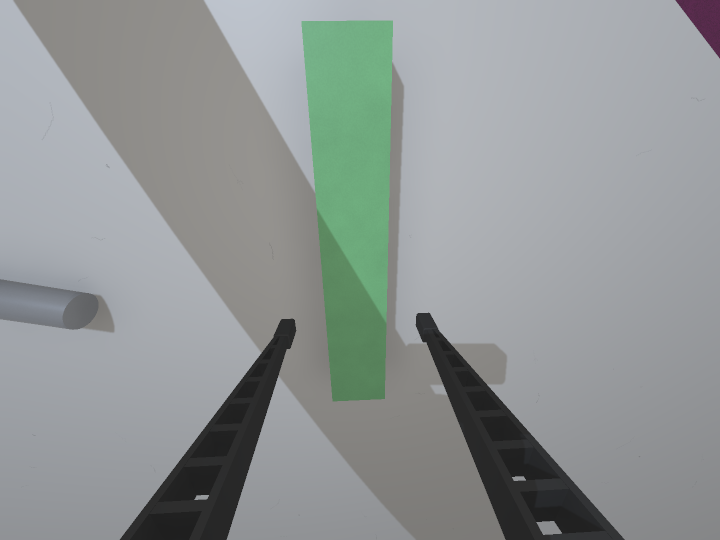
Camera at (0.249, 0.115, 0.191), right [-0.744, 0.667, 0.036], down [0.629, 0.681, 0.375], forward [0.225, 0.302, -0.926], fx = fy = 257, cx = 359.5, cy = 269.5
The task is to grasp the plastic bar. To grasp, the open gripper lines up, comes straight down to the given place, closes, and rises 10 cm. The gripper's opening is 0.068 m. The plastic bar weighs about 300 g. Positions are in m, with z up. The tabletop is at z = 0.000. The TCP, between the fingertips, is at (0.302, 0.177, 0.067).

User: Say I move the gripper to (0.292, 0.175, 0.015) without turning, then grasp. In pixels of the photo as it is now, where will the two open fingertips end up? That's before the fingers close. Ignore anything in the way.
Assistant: (316, 274) and (408, 270)

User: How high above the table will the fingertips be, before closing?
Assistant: 0.015 m

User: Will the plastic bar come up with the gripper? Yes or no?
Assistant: Yes
